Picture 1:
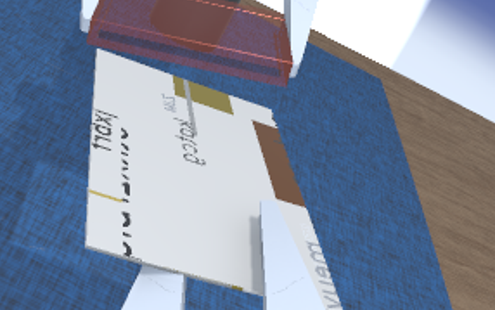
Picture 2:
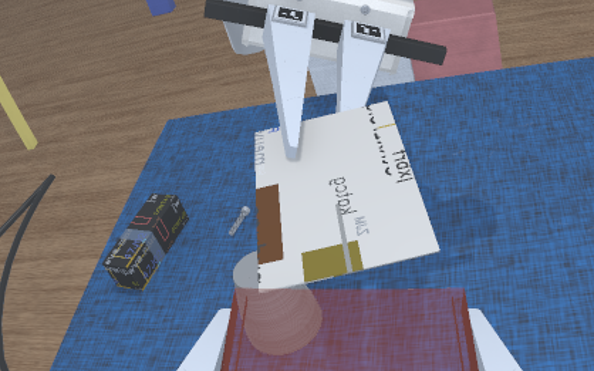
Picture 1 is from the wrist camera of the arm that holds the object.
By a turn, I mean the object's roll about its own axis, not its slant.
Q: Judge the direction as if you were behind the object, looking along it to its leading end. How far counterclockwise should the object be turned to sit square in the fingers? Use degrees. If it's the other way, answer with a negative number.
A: +24.3
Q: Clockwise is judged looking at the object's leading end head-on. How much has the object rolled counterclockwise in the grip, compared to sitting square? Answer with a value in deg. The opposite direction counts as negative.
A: +24.3
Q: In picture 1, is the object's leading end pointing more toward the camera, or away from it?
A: Away
